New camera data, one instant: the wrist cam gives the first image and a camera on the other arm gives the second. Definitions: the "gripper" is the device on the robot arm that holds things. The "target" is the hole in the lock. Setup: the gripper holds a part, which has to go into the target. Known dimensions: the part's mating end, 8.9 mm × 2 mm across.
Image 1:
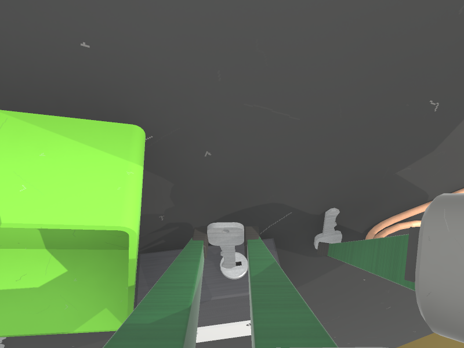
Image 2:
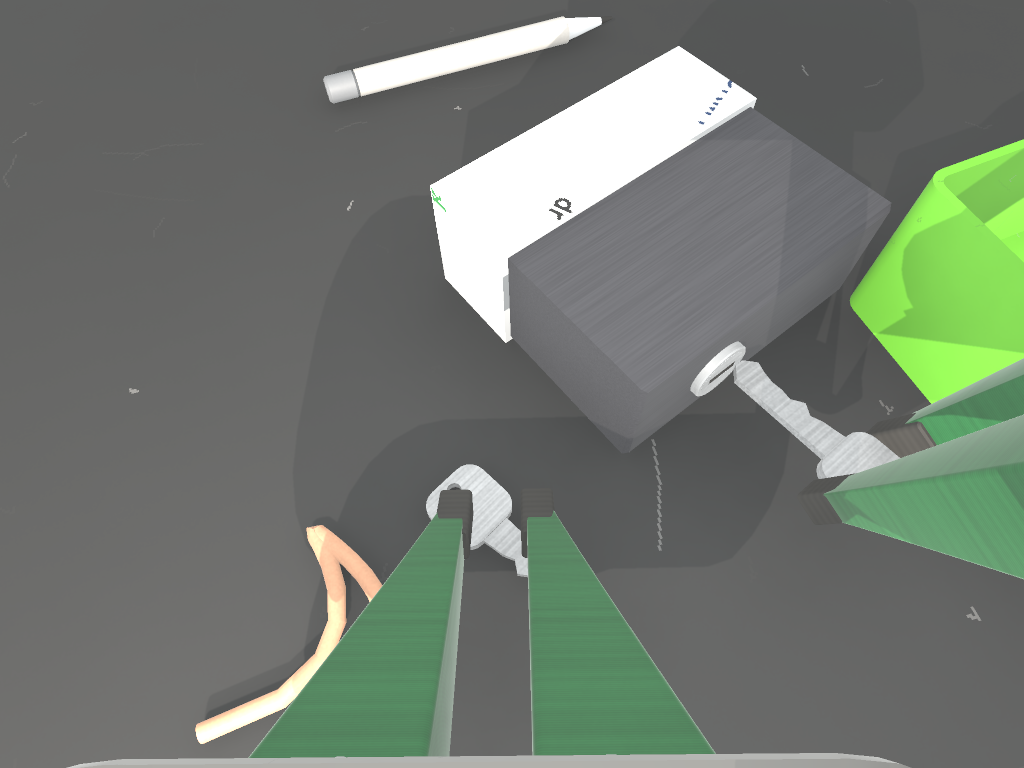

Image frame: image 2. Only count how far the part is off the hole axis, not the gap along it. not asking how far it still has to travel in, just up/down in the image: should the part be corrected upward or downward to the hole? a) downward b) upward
a
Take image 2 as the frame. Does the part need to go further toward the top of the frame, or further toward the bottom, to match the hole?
Further toward the bottom
